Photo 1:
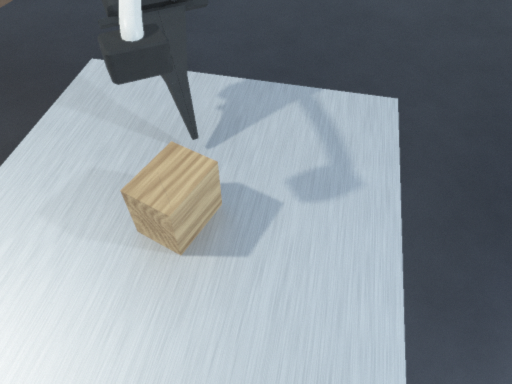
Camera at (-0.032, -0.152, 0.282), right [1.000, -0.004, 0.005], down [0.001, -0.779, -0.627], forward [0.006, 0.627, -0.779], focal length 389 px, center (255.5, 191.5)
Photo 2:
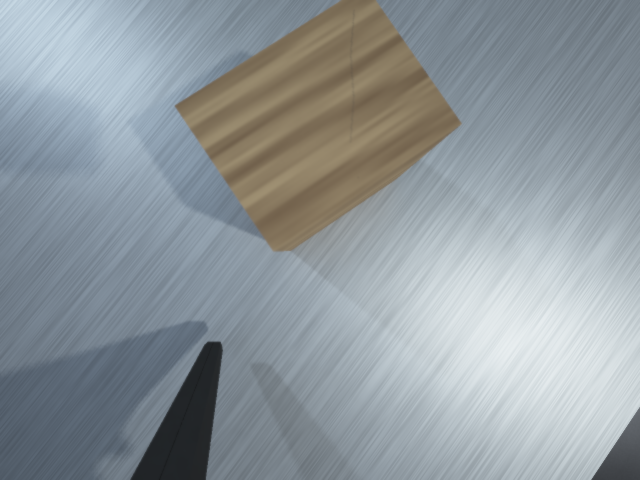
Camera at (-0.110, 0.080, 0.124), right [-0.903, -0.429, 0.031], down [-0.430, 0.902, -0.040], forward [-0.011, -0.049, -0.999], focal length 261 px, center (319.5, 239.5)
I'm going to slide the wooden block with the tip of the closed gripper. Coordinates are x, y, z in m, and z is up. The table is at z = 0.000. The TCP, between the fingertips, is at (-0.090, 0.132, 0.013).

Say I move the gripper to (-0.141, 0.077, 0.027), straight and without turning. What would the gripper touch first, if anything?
Nothing

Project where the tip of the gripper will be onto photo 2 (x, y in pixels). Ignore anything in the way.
(391, 277)
